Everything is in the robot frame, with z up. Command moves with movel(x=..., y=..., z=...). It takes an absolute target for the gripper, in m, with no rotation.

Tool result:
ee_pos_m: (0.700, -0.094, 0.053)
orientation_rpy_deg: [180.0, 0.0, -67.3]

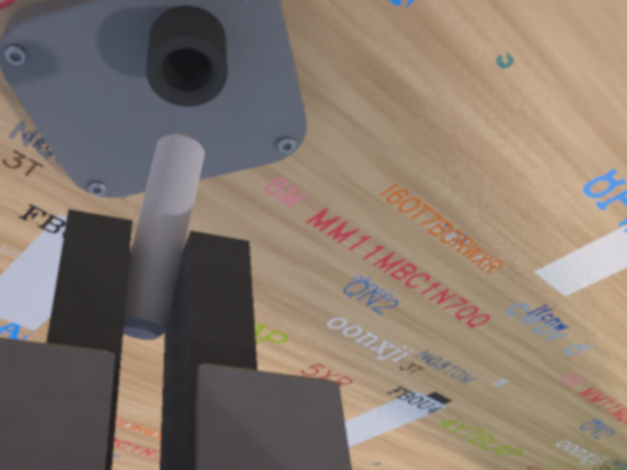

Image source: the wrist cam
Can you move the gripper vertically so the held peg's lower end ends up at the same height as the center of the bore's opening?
movel(x=0.700, y=-0.094, z=0.036)
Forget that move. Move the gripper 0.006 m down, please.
movel(x=0.700, y=-0.094, z=0.047)
